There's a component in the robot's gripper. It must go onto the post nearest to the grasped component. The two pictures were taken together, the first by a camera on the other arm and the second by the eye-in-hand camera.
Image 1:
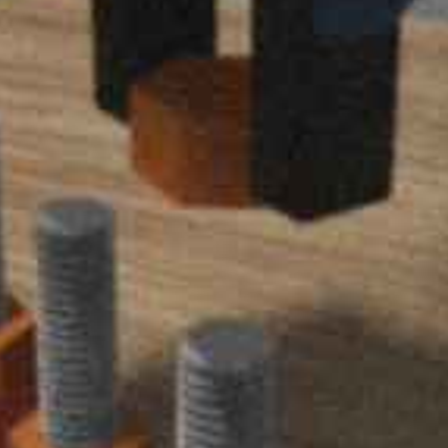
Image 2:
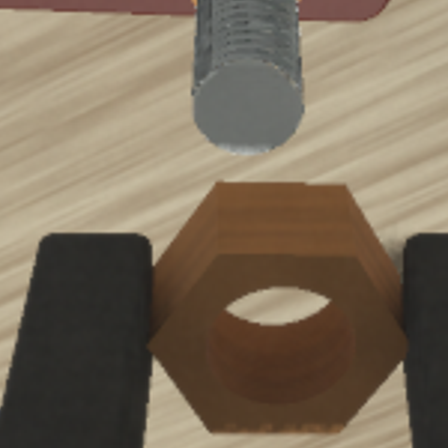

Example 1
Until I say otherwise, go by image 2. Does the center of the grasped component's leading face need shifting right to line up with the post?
No

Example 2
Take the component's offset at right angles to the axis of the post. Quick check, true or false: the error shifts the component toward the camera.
False

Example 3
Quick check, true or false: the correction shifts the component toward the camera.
True

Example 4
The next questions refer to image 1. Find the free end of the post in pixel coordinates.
[227, 340]

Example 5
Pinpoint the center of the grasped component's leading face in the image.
[229, 171]

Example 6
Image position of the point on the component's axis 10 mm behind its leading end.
[232, 88]

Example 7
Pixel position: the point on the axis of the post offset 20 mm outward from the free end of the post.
[229, 189]

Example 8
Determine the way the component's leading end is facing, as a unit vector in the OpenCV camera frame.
[0.01, 0.90, 0.44]

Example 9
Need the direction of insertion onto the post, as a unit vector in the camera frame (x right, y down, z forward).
[0.03, 0.91, 0.42]

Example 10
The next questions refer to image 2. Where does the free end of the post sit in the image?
[247, 110]

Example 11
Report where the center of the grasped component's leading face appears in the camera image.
[275, 269]

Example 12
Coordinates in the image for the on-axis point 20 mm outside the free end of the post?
[248, 228]

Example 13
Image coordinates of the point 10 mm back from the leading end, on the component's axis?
[280, 345]

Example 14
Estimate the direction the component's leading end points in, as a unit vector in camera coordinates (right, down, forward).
[-0.05, -0.45, 0.89]

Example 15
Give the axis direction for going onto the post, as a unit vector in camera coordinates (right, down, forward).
[-0.02, -0.45, 0.89]

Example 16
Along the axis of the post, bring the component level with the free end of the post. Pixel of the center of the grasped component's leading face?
[271, 124]

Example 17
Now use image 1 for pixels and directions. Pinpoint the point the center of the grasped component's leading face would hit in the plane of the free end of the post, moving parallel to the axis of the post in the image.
[226, 352]

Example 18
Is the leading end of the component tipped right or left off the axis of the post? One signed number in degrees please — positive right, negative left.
-1

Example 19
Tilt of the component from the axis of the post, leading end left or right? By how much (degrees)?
Left, 1°
